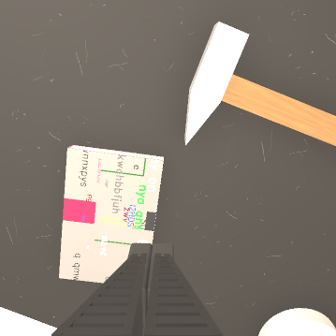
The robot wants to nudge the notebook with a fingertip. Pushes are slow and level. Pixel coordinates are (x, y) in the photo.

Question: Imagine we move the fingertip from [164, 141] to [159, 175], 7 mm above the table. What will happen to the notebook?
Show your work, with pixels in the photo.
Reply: In the photo, it goes mostly down.
The center of mass is at [110, 218].
The push's line passes right of the center of mass.
Pushing down, right of the center of mass, turns it clockwise.
Answer: It slides, and turns clockwise by about 10° (seen from above).
